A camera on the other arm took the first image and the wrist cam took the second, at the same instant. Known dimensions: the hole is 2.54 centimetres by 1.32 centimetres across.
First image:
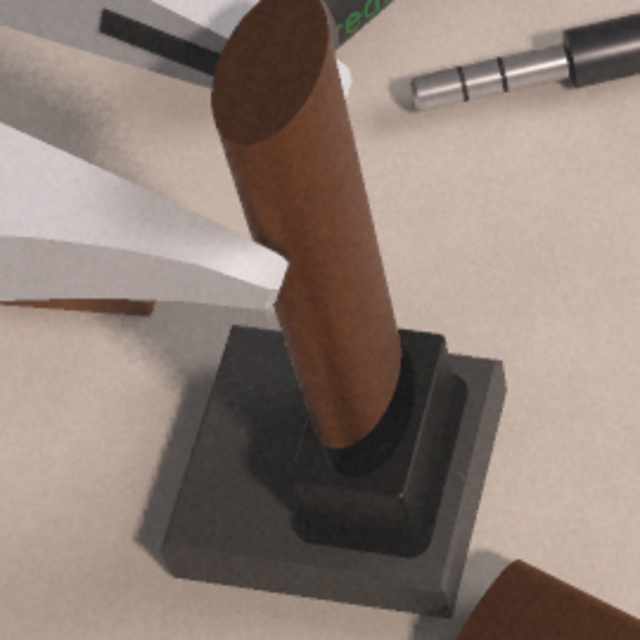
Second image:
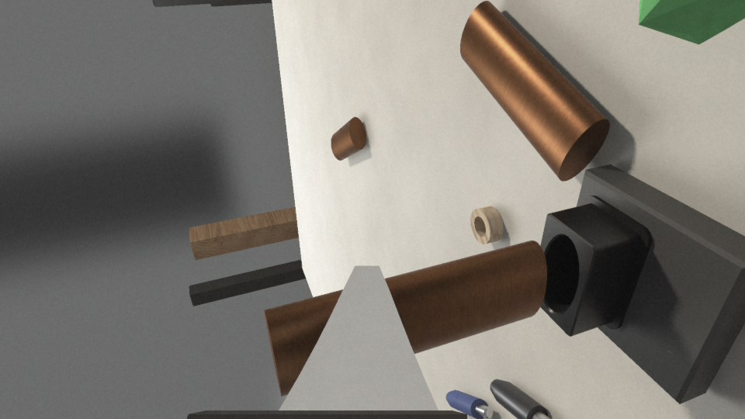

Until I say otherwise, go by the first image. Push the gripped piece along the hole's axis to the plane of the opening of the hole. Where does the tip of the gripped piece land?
(365, 414)

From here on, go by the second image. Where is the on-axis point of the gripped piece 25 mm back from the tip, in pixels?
(445, 304)

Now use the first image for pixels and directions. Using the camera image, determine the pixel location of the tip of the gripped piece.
(355, 378)

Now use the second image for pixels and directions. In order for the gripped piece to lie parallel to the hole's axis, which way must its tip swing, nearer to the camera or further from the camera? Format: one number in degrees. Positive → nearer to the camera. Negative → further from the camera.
0

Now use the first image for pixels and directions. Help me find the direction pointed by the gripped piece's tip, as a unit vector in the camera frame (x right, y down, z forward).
[0.04, 0.43, 0.90]

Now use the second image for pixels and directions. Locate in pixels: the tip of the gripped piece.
(528, 280)

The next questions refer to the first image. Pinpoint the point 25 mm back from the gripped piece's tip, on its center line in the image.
(328, 279)

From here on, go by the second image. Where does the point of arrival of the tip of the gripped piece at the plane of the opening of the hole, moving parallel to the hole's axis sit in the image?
(559, 271)

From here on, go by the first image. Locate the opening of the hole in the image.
(368, 405)

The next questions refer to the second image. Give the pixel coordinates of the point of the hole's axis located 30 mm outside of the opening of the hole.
(461, 304)

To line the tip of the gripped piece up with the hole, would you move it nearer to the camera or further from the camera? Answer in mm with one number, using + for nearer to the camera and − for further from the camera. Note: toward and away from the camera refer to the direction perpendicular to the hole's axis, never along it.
-1.4

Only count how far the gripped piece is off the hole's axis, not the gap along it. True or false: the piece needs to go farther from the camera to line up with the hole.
True

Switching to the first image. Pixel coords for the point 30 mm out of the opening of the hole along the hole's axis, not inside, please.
(338, 291)

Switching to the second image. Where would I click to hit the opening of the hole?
(558, 275)

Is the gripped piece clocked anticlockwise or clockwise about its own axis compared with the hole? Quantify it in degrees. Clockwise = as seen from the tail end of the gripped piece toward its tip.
2° clockwise

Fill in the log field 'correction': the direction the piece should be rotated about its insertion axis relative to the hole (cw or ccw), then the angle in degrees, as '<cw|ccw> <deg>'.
ccw 2

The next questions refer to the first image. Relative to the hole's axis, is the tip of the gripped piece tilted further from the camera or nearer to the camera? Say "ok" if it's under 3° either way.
ok
